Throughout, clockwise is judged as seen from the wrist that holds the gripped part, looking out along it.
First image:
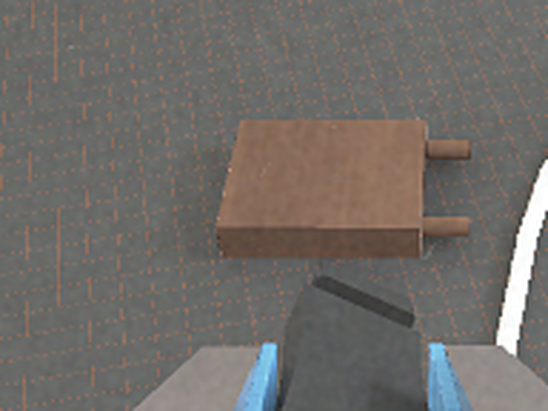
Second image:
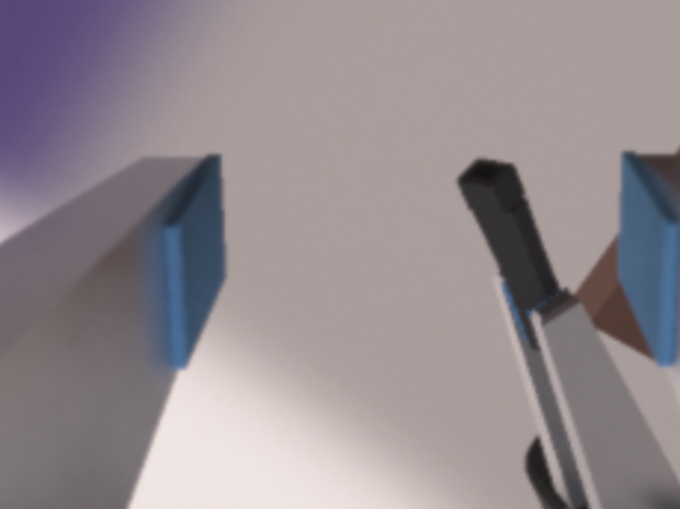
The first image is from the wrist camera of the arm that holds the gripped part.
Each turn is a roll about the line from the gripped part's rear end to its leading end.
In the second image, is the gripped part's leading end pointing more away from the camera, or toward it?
Toward

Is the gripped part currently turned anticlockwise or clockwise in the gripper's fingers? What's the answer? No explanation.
Clockwise

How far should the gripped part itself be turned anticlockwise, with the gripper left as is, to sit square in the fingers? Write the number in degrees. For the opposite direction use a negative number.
25
